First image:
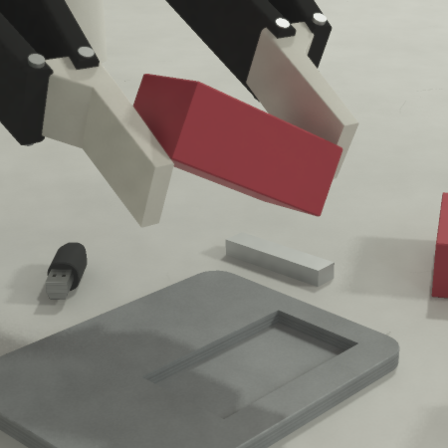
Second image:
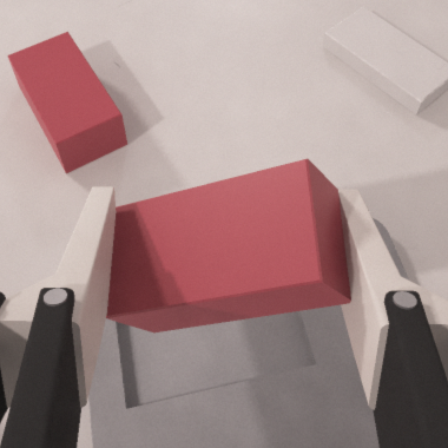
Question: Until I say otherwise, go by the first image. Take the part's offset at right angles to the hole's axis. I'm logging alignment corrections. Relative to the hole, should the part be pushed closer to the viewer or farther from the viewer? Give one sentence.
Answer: It should be pushed farther from the viewer.
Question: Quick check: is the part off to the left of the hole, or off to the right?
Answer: It's off to the left.
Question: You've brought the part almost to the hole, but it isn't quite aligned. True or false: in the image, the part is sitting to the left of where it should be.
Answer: True
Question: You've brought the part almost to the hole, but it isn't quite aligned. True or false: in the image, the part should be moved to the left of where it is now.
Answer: False
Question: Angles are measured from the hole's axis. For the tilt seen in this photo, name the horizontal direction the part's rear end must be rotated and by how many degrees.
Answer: Left, 19°
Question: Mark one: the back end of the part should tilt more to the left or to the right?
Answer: left
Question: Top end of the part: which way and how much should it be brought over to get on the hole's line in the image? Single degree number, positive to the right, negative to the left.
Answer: -19°
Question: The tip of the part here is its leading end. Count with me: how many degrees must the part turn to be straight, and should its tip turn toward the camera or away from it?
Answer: 23 degrees, away from the camera.
